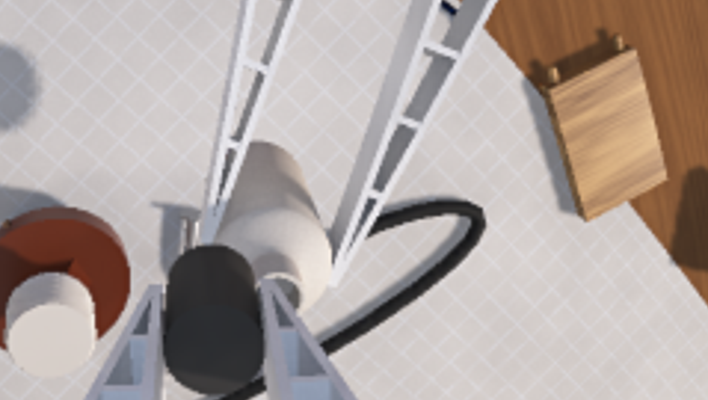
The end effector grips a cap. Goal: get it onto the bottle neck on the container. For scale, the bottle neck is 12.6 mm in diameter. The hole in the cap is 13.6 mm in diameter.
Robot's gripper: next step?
Move the cap 14 mm right and 10 mm away from the camera. Then push it straight on.
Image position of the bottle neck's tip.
x=277, y=299
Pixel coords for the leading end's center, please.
x=211, y=284
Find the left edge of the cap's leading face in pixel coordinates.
x=167, y=289
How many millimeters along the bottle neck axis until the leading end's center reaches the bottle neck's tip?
10 mm
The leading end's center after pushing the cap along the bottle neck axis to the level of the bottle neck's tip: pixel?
x=210, y=265
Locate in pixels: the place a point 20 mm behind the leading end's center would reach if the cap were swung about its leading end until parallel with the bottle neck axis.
x=213, y=326
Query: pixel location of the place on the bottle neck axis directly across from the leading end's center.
x=281, y=318
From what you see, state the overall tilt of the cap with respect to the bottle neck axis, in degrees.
0.0
